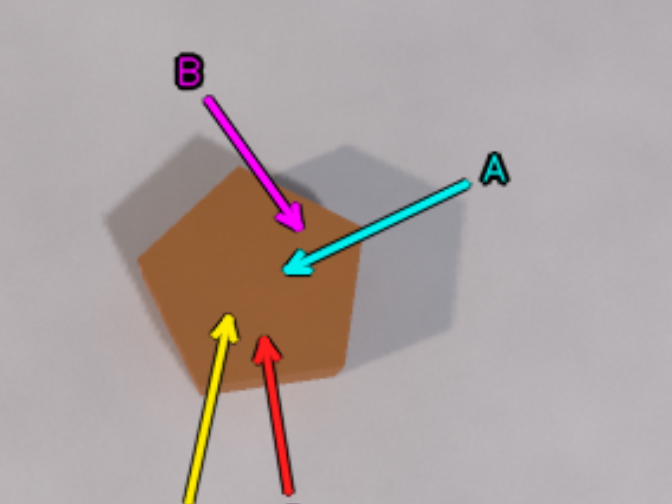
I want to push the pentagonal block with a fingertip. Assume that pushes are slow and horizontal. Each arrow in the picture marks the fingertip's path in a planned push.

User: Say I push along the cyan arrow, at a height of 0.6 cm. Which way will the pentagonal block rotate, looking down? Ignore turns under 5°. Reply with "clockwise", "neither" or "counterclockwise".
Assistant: neither
